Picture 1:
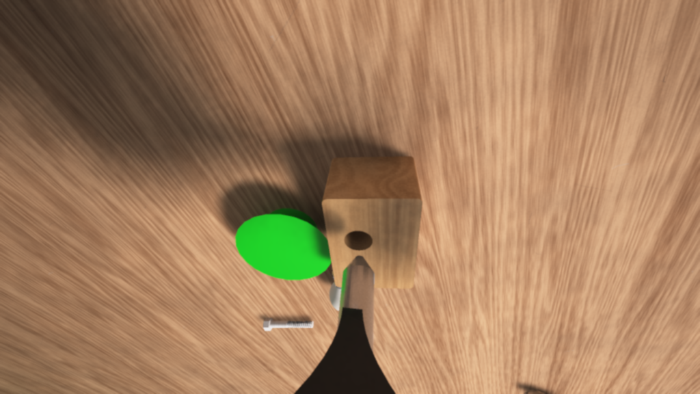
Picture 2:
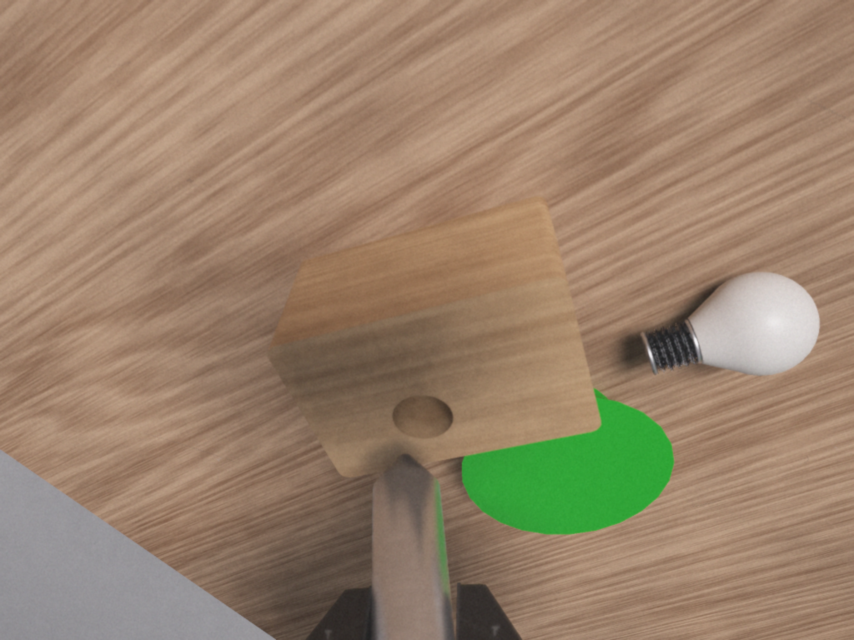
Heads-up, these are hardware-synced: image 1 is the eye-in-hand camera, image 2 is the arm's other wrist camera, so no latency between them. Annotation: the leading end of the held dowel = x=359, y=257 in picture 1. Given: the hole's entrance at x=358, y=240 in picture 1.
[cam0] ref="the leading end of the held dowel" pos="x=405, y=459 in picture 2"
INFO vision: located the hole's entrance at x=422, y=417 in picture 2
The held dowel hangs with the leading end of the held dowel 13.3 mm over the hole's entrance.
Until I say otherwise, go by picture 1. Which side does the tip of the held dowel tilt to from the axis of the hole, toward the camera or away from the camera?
Toward
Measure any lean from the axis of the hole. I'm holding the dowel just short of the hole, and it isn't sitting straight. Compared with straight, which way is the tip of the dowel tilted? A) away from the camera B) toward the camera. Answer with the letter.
B
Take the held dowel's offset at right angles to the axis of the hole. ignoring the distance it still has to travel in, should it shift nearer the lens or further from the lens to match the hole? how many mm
further from the lens, 3.1 mm
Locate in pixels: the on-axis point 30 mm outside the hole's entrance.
x=354, y=293
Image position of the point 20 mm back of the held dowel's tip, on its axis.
x=357, y=299
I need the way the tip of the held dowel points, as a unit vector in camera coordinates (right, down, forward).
[0.07, -0.70, 0.71]
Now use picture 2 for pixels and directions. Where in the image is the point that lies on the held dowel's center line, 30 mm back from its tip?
x=410, y=587
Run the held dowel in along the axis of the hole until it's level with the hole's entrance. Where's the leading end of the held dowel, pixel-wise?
x=408, y=415
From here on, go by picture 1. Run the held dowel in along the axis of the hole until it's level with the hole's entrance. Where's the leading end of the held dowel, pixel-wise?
x=360, y=236
